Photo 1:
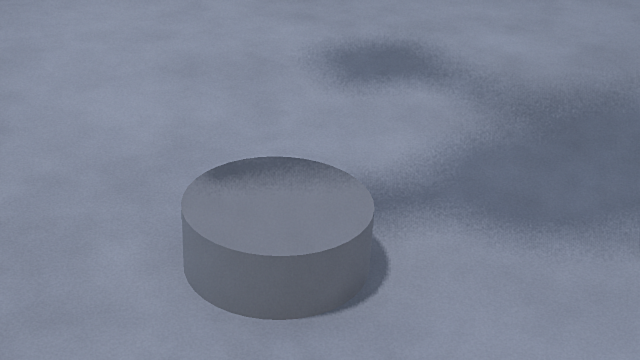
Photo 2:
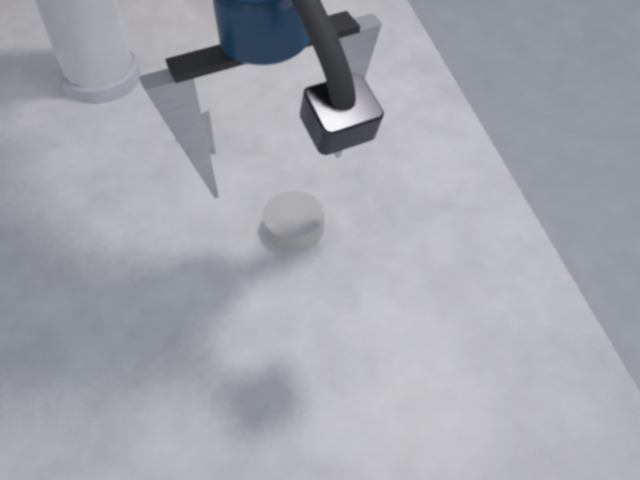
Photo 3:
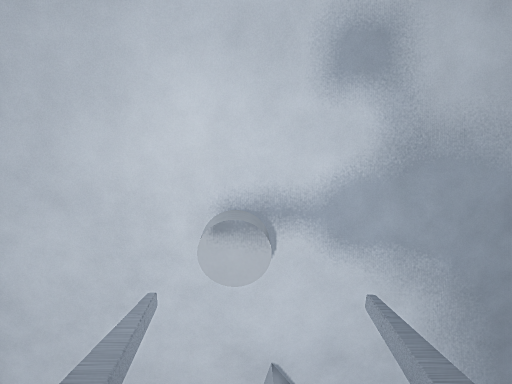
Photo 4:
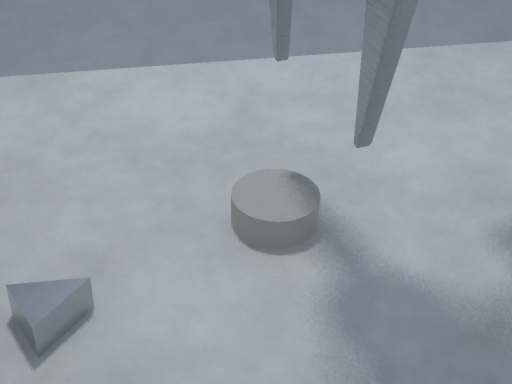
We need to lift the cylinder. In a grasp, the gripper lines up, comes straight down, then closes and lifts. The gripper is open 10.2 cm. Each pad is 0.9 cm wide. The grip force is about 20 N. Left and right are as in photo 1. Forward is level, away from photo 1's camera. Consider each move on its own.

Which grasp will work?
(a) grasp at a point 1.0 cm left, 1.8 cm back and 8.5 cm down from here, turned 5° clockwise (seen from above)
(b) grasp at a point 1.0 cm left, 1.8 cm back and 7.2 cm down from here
(a)
